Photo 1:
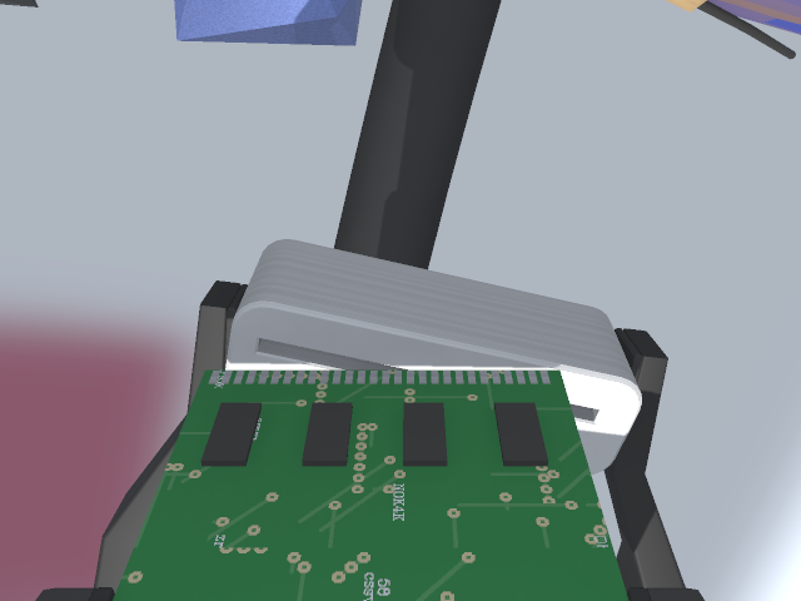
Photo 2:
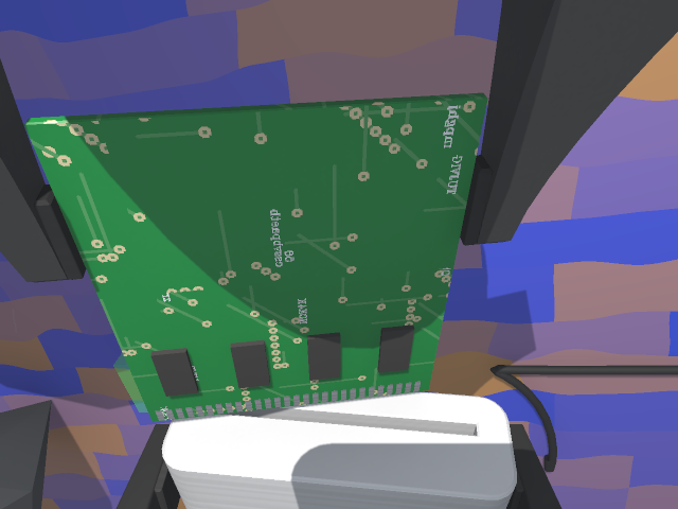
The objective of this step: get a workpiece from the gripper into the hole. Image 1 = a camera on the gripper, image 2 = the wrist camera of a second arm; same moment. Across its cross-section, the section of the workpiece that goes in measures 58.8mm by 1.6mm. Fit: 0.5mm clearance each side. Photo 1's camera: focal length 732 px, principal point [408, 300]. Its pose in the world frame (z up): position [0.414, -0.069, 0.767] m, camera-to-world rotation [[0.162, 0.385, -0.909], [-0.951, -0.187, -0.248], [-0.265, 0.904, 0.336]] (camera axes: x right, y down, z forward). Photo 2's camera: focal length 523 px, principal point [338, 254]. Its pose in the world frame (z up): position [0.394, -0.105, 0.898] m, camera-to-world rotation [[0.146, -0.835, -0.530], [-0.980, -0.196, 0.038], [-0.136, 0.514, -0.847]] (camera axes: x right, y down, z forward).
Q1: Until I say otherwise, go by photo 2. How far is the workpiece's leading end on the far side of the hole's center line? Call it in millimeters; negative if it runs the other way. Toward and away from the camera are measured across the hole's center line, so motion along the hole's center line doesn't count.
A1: 3.1

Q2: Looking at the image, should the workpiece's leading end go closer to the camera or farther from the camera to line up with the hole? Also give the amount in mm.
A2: Closer, 3.1 mm

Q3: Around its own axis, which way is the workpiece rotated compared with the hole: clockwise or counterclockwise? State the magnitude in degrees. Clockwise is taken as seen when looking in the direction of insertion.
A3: Counterclockwise, 14°

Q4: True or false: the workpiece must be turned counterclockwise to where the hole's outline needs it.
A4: False

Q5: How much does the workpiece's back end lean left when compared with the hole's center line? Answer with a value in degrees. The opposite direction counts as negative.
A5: -1

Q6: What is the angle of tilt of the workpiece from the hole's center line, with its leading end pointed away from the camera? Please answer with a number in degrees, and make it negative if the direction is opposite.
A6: 1

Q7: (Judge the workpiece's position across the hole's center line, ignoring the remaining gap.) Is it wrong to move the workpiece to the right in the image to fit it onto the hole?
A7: No
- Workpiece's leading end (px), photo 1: [382, 373]
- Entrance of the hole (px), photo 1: [431, 382]
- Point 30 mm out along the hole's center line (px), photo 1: [433, 513]
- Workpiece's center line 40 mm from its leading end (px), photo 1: [372, 573]
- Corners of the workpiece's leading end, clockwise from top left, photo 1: [211, 369], [554, 369], [553, 376], [212, 376]
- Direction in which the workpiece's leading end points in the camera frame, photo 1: [0.00, -0.51, 0.86]
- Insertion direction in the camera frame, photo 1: [0.02, -0.49, 0.87]
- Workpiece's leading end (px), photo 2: [294, 403]
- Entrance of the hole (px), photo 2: [334, 416]
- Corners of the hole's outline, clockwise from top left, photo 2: [200, 400], [476, 423], [477, 434], [196, 410]
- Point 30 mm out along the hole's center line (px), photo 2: [330, 321]
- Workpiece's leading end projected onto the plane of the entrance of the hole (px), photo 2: [294, 408]
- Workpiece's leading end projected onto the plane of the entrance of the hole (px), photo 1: [383, 366]

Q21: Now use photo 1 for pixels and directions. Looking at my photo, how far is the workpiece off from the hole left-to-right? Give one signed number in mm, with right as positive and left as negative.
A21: -8.3 mm

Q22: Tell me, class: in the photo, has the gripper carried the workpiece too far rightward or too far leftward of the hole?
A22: It has carried it too far leftward.
